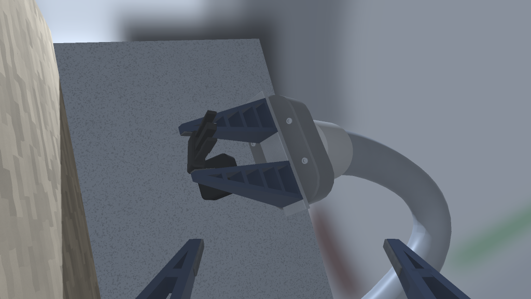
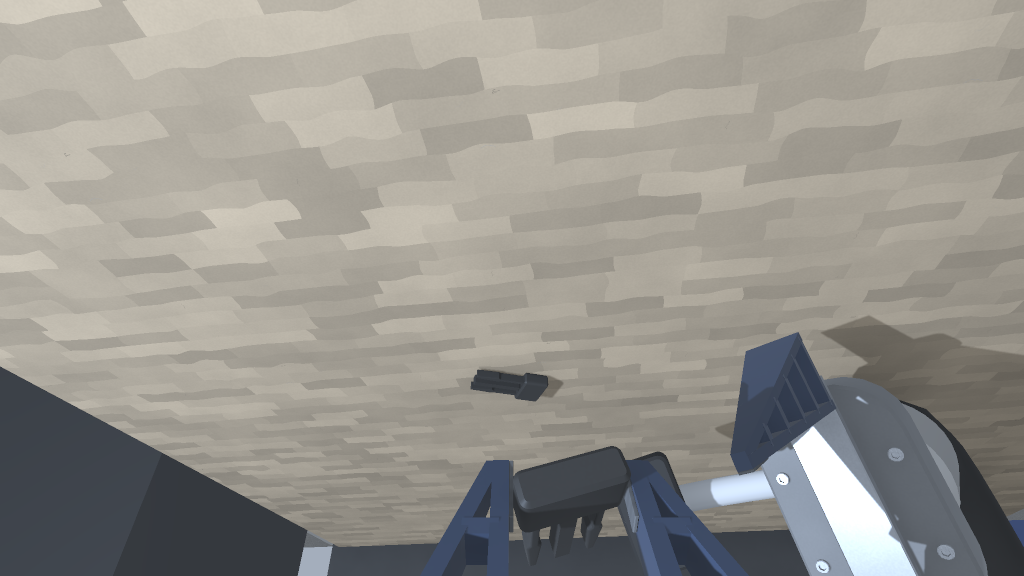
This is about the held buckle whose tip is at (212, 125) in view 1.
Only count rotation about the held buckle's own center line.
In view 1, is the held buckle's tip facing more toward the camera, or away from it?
toward
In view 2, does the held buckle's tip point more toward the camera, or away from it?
away
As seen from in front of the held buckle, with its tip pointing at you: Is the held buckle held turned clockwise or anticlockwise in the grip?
clockwise
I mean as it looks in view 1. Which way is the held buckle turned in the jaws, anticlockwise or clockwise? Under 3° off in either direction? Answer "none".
clockwise
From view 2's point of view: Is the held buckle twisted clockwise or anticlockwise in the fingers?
anticlockwise
